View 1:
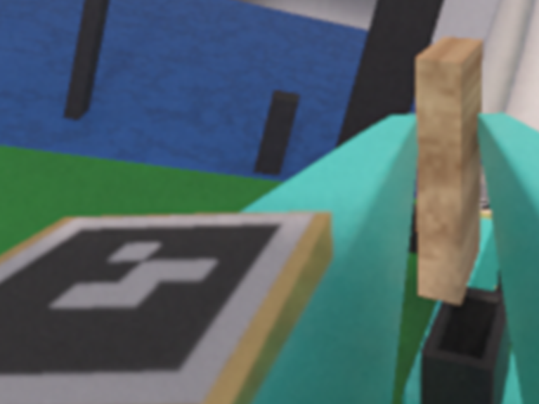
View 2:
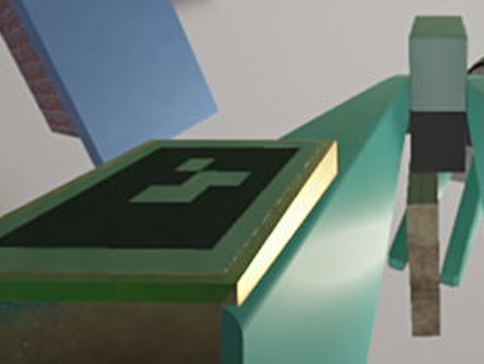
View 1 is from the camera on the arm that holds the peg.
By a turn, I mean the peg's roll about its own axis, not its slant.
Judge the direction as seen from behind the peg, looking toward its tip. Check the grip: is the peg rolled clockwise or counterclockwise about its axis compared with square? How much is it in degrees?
17° clockwise
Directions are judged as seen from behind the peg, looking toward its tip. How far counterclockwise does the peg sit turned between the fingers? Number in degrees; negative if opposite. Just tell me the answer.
-17
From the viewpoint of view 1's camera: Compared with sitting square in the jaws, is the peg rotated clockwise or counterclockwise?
Clockwise
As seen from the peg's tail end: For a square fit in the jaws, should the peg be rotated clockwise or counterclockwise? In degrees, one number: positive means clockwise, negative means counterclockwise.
-17
